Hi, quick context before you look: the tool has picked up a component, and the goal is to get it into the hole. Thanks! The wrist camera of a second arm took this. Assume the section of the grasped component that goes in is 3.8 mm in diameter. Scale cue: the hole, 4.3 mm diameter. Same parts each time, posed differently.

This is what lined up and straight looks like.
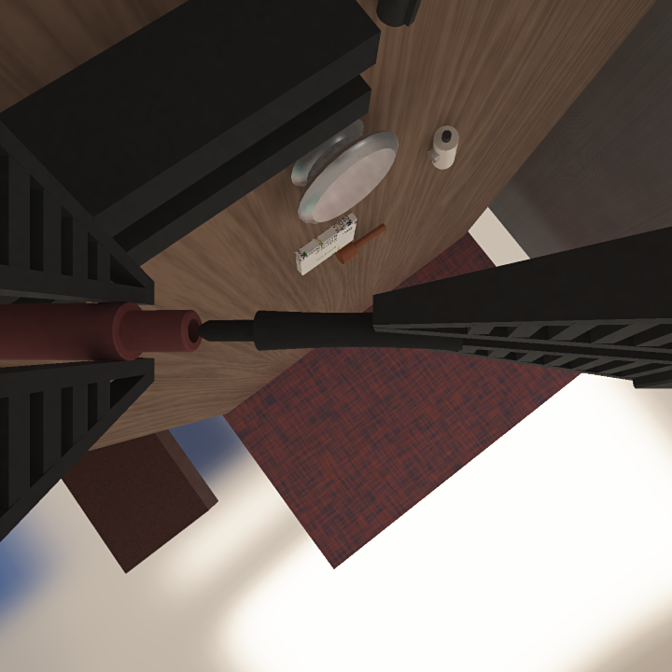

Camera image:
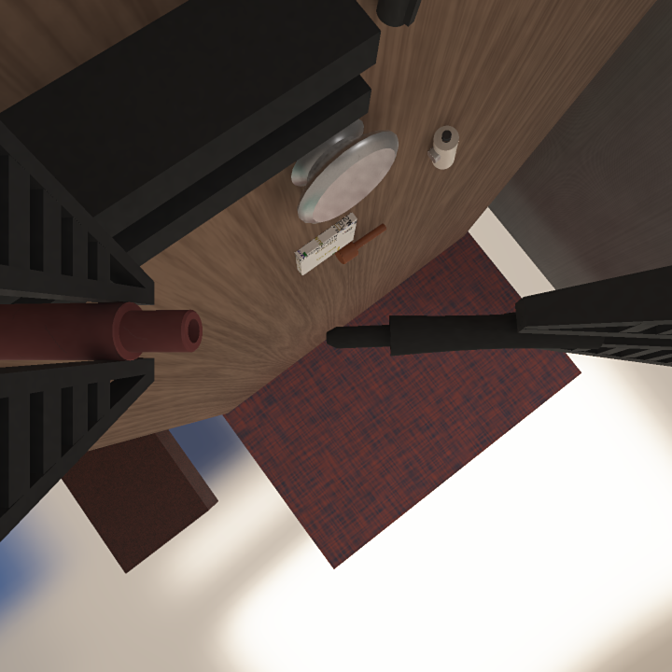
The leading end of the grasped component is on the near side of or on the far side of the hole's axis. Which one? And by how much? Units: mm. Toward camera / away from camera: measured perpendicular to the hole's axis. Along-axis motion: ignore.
far side, 2 mm
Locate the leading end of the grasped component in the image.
(326, 338)
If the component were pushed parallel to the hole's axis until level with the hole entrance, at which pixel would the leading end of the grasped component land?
(198, 338)
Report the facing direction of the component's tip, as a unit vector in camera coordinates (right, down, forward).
[-1.00, 0.04, 0.07]

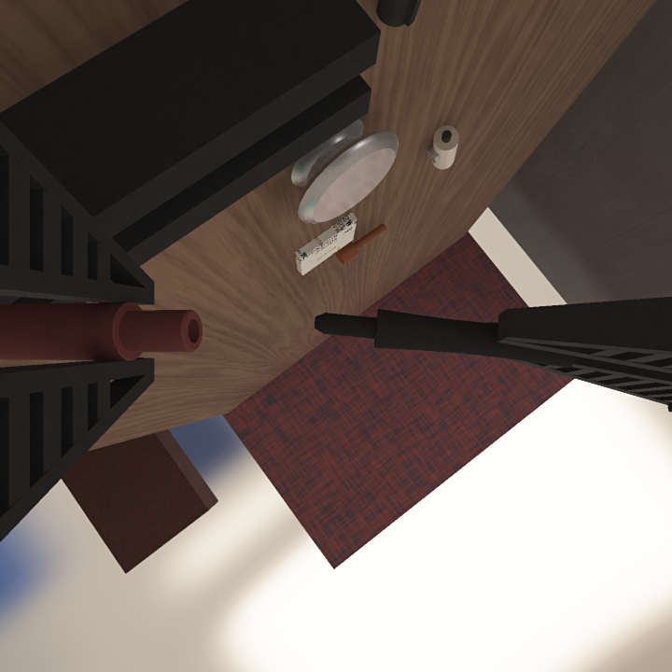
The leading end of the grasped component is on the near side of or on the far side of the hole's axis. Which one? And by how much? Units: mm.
far side, 3 mm
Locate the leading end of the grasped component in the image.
(315, 322)
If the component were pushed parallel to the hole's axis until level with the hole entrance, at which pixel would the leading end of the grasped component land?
(202, 323)
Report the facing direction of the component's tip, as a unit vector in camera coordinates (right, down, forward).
[-0.99, -0.10, 0.01]

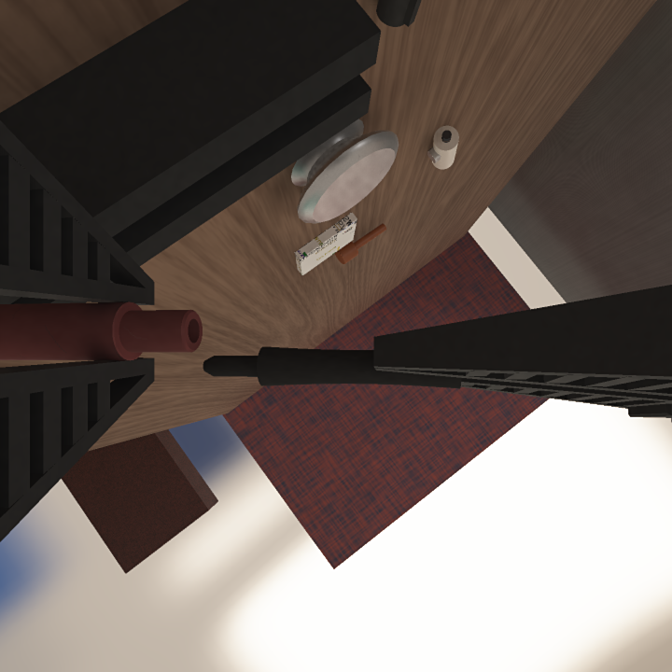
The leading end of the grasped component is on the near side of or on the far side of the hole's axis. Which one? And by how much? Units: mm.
far side, 2 mm
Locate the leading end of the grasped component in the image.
(205, 365)
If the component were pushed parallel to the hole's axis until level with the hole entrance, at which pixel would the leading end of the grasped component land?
(199, 365)
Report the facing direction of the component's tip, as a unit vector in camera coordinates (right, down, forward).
[-0.99, 0.01, 0.15]

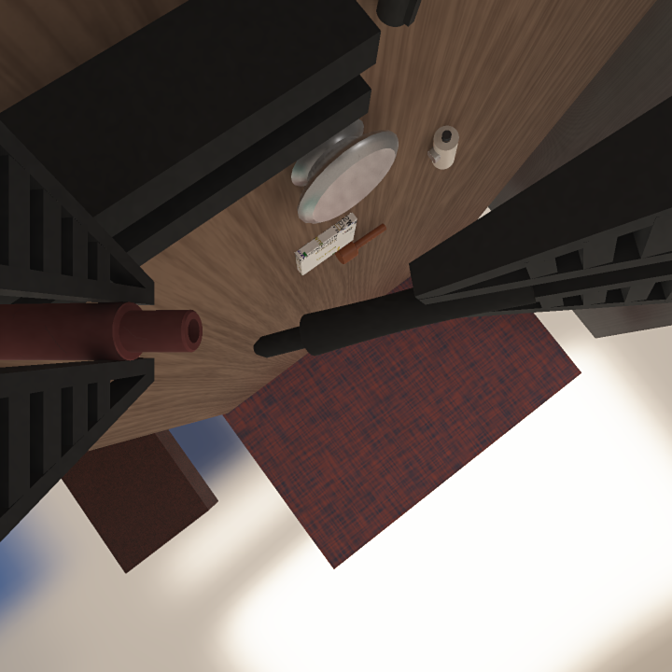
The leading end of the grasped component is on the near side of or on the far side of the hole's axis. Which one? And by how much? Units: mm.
0 mm
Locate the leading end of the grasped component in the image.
(257, 349)
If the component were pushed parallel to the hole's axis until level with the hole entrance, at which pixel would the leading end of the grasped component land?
(192, 349)
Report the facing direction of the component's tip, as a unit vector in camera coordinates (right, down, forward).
[-0.88, 0.23, 0.41]

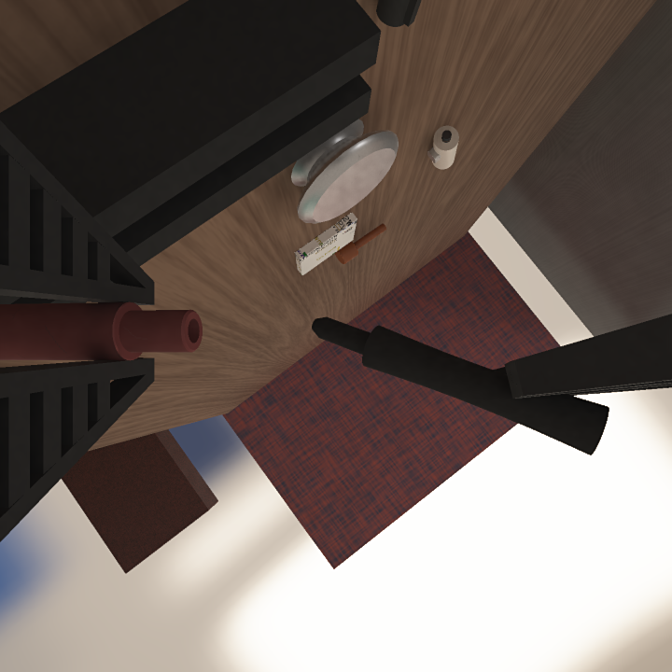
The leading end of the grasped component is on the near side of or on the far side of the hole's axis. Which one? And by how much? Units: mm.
0 mm
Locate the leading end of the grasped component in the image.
(315, 324)
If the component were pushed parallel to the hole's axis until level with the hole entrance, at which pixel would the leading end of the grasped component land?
(193, 325)
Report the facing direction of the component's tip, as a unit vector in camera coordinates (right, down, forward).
[-0.87, -0.32, 0.37]
